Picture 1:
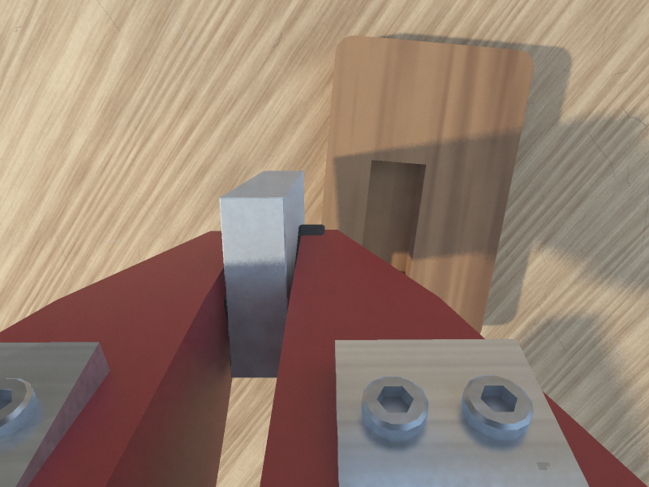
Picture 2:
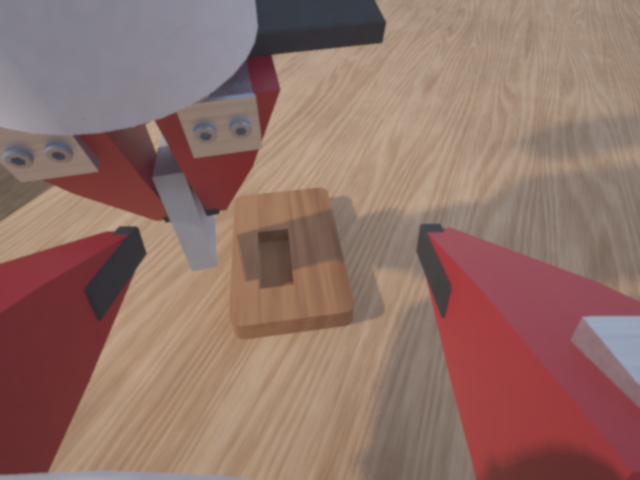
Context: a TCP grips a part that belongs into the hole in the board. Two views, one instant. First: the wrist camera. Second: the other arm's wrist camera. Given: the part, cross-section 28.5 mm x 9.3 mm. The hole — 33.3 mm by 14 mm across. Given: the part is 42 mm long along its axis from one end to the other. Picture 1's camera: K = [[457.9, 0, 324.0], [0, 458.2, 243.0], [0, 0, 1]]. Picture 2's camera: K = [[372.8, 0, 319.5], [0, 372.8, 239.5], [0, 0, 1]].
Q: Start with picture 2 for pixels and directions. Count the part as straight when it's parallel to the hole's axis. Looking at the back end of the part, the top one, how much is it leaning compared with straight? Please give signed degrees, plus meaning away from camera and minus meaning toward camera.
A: +3°

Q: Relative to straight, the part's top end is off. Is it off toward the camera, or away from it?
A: away

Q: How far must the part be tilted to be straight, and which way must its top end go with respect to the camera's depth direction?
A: 3 degrees, top end toward the camera

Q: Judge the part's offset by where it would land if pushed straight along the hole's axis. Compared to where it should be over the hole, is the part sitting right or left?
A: left

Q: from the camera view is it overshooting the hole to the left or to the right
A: to the left

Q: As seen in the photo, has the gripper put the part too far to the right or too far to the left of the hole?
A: It has put it too far to the left.

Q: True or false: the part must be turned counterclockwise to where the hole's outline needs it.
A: False

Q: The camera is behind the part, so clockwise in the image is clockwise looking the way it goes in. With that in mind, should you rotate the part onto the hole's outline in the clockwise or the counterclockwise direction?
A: Rotate it in the clockwise direction.
